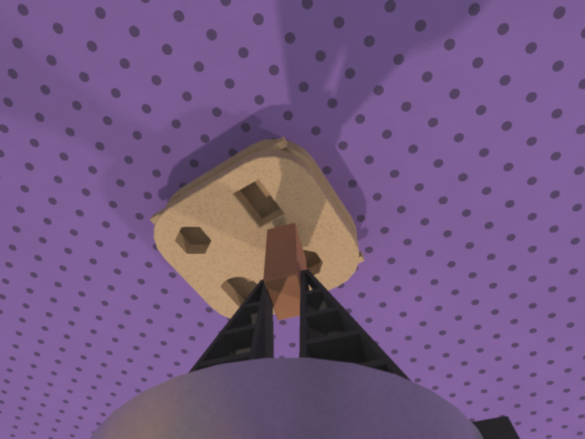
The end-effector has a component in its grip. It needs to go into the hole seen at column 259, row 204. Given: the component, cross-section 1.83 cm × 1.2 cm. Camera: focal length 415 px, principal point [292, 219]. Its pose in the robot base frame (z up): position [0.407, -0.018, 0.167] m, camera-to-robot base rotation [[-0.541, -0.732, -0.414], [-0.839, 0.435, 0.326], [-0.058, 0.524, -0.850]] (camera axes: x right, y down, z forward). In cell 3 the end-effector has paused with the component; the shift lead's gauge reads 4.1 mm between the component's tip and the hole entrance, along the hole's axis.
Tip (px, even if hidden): [286, 243]
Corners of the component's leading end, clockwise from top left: [269, 229], [294, 223], [304, 257], [280, 263]
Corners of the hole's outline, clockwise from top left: [233, 193], [258, 179], [284, 214], [259, 227]
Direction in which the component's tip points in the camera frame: [-0.01, -0.46, 0.89]
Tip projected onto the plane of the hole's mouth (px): [287, 238]
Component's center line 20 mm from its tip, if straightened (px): [283, 273]
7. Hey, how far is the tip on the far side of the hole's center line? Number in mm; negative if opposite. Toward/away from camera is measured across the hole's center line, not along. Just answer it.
14.1
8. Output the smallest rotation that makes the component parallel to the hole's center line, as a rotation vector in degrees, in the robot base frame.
[-6, -1, 0]
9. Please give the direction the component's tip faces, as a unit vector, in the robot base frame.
[-0.02, 0.10, -0.99]
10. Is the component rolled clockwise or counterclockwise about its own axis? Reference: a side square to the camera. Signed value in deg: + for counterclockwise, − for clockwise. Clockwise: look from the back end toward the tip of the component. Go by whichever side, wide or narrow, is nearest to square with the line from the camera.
15
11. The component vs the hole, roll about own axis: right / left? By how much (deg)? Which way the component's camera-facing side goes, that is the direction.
Right, 18°
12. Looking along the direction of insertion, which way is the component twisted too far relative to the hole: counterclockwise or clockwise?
clockwise
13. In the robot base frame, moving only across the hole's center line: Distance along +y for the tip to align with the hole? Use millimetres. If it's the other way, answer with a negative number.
0.9
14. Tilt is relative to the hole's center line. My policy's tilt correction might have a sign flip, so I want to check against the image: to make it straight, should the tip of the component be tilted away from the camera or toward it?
The tip should be tilted toward the camera.
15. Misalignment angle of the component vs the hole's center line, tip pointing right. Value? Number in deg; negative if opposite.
-3
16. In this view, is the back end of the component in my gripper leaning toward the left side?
No
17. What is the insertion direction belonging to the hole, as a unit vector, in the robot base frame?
[0.00, 0.00, -1.00]
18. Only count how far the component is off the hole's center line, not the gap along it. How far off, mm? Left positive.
-14.4 mm
